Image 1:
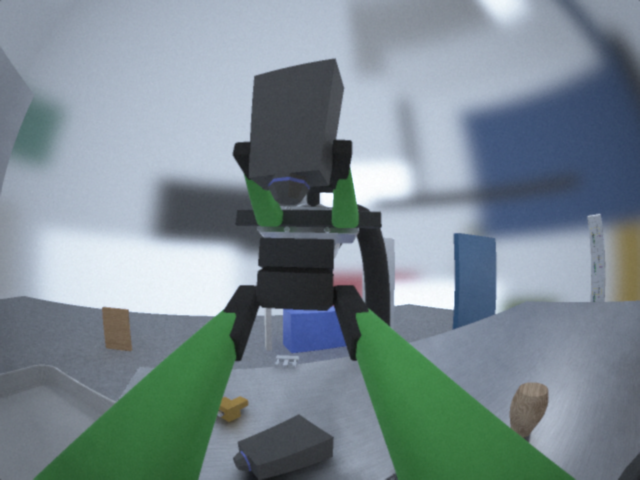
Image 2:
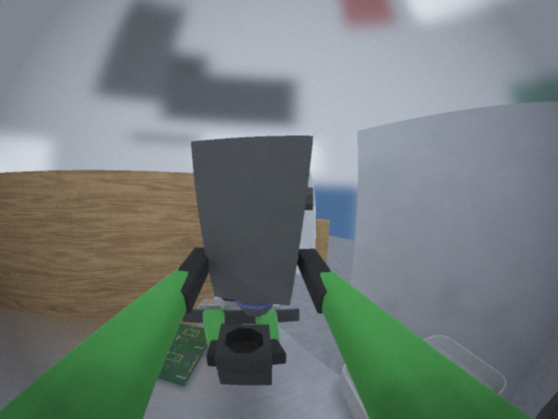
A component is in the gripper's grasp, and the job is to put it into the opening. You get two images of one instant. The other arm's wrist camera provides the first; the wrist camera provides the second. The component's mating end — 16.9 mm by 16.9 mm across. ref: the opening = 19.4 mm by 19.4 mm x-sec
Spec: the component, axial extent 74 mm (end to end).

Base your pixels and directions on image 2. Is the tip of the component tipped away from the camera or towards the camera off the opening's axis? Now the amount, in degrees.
Towards, 4°
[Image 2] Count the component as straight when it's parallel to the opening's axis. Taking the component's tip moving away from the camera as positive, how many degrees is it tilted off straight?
-4°
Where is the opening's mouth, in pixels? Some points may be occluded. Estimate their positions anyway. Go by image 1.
(300, 246)
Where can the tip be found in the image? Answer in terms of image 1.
(287, 201)
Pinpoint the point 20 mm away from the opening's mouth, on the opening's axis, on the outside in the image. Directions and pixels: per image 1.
(302, 200)
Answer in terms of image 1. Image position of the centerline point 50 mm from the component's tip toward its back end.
(296, 111)
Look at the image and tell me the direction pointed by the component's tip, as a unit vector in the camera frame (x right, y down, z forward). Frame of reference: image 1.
[-0.04, 0.98, -0.17]
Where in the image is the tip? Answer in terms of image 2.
(256, 310)
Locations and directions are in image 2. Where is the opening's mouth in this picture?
(244, 339)
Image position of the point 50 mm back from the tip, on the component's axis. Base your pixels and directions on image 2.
(254, 201)
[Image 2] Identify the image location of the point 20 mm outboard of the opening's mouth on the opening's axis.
(241, 309)
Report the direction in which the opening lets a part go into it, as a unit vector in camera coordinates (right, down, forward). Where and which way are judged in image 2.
[-0.03, 0.99, 0.17]
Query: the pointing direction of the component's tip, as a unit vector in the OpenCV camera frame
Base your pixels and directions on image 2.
[-0.01, 0.99, 0.10]
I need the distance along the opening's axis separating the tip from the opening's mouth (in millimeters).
20 mm
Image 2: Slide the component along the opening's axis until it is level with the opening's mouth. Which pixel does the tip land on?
(256, 340)
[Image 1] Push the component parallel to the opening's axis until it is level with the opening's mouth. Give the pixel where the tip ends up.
(284, 245)
